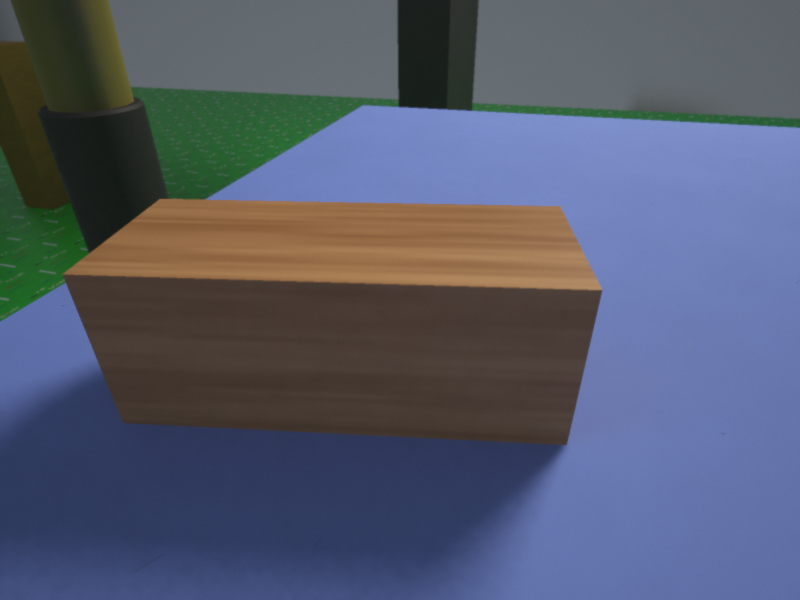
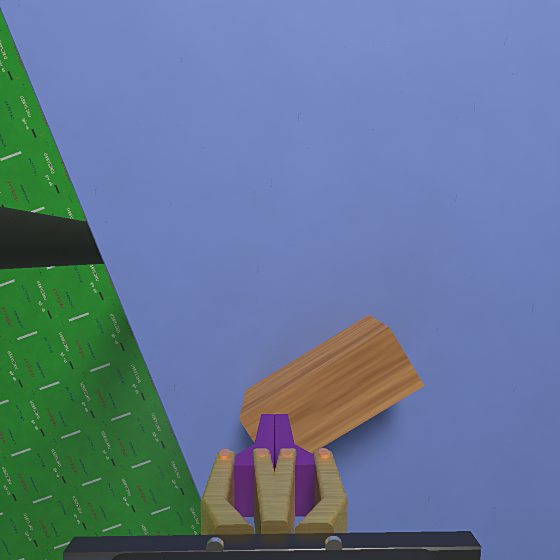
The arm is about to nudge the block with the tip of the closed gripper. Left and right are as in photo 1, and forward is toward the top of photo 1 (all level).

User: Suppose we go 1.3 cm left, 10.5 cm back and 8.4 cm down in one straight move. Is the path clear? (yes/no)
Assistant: yes
